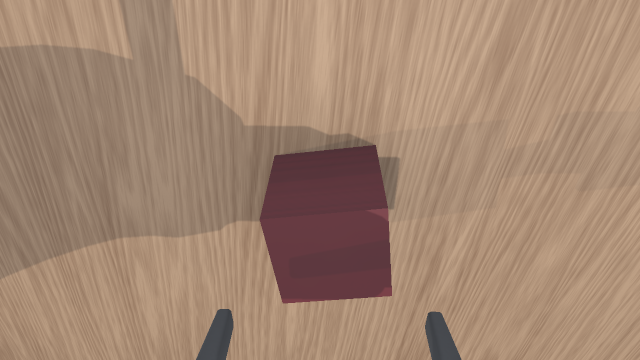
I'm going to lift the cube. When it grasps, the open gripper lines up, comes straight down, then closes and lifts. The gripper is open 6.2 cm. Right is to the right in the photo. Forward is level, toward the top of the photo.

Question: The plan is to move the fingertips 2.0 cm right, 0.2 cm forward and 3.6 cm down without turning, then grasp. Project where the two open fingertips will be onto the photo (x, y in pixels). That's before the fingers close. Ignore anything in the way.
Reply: (300, 236) and (459, 237)

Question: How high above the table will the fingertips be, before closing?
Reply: 2.2 cm

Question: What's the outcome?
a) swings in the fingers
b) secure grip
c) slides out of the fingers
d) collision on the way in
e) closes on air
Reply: d
